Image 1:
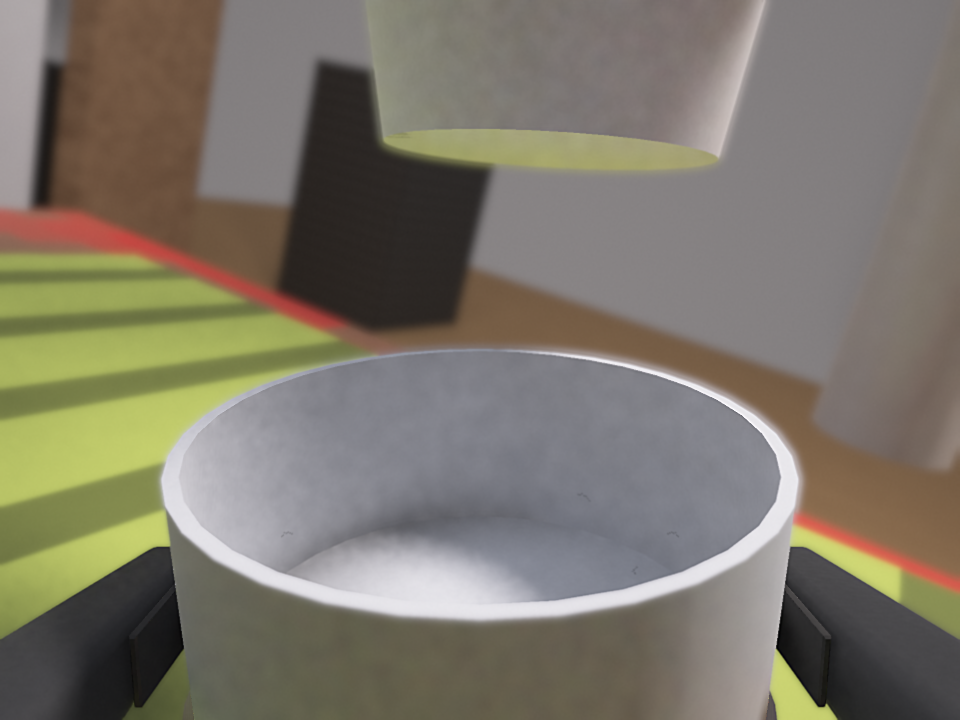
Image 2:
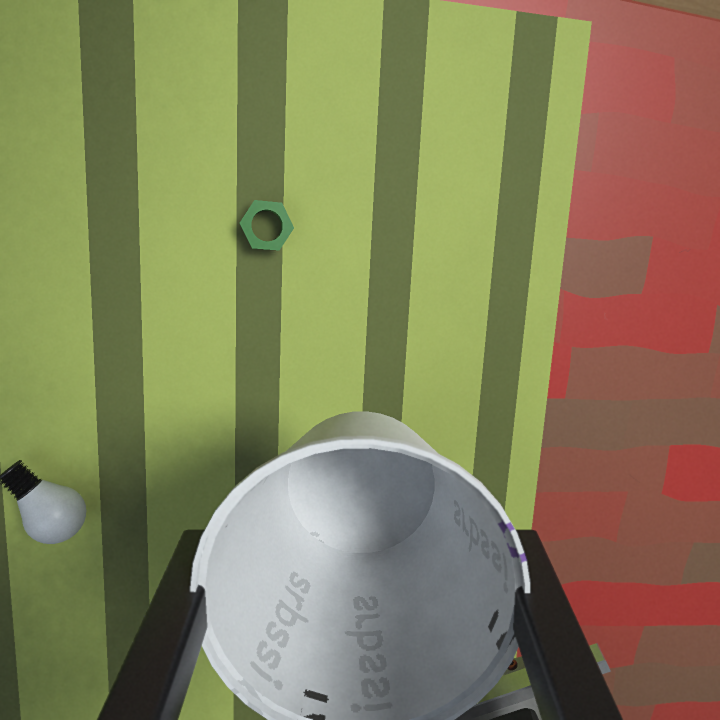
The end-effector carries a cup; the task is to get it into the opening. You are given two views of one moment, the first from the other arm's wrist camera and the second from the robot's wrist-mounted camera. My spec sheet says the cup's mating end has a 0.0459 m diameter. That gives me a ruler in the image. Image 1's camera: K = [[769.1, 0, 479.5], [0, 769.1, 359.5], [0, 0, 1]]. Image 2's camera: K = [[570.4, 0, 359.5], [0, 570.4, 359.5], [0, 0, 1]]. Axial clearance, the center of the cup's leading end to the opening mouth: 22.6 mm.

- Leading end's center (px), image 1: (548,153)
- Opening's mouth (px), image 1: (480,433)
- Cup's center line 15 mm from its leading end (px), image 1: (556,40)
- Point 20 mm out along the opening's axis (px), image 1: (480,212)
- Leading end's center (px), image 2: (361,484)
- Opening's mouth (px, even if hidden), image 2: (392,556)
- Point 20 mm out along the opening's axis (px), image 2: (396,597)
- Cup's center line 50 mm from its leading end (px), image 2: (360,580)
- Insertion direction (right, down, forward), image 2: [0.00, -0.35, 0.94]
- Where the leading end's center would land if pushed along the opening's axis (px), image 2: (361,447)
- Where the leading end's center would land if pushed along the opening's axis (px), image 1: (544,311)
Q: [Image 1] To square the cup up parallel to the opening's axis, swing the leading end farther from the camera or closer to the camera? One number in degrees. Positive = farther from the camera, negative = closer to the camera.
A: 9
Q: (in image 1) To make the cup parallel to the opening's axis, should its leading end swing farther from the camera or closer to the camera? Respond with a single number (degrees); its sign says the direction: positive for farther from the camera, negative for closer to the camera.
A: 9
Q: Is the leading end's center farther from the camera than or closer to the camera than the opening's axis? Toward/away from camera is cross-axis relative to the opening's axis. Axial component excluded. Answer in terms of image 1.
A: Farther
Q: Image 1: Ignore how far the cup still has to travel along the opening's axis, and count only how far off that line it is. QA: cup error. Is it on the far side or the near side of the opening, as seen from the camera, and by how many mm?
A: Far side, 46.2 mm
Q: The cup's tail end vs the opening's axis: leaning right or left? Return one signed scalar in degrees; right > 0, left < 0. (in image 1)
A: 3
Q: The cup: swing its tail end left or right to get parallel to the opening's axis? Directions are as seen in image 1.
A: Left
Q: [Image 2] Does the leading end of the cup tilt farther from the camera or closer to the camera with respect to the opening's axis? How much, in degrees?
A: Farther, 9 degrees
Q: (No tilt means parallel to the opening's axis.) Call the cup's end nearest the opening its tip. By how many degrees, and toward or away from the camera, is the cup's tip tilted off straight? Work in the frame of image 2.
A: 9 degrees, away from the camera.
